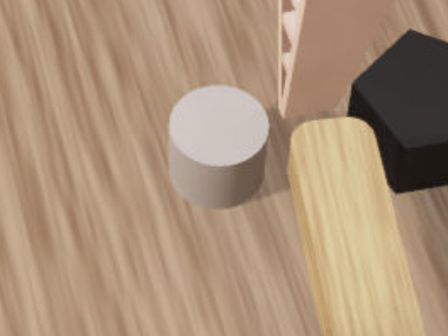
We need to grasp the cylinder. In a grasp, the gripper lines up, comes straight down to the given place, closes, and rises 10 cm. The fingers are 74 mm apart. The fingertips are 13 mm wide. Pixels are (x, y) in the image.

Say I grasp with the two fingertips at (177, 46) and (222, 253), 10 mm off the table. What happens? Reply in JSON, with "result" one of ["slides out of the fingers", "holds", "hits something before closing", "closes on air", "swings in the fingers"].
{"result": "holds"}
